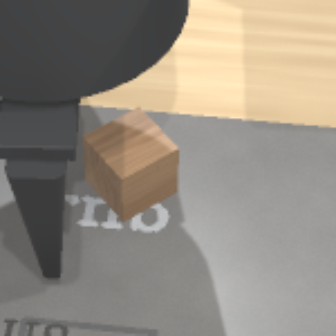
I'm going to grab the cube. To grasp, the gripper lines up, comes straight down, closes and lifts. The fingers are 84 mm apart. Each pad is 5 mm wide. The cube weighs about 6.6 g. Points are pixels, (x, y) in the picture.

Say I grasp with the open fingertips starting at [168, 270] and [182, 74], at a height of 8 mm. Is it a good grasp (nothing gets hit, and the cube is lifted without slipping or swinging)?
No.
